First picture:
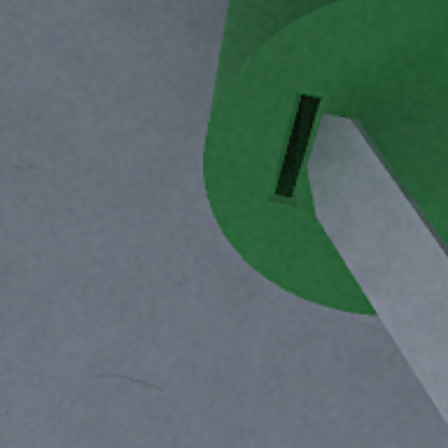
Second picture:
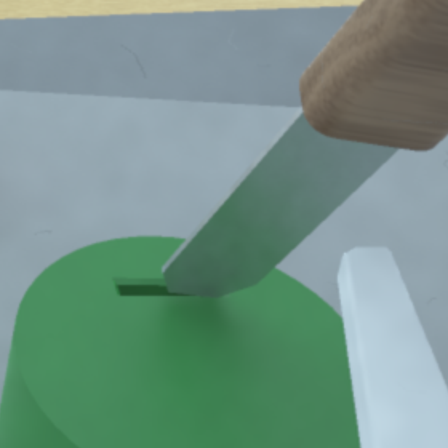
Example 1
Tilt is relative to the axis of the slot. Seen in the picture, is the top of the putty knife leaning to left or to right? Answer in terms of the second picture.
right
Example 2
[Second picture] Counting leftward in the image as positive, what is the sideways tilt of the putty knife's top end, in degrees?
-14°
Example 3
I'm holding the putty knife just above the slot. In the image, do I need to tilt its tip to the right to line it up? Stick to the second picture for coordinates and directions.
Yes
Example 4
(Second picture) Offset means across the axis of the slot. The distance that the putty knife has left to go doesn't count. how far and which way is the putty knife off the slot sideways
4.0 mm right
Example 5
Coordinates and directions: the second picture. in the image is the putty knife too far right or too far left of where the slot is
too far right
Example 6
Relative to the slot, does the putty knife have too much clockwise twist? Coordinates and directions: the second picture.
Yes.
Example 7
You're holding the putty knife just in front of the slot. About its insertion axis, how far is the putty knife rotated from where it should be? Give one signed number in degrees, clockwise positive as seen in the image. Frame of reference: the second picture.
+4°
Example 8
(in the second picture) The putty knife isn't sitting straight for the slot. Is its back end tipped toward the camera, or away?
Toward
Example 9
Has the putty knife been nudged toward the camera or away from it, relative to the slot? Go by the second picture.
Toward it
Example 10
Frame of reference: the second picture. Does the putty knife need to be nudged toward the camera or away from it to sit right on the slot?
Away from it
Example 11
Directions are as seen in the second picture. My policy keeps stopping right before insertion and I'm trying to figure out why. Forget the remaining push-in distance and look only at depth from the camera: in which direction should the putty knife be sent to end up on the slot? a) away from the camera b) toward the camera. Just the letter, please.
a
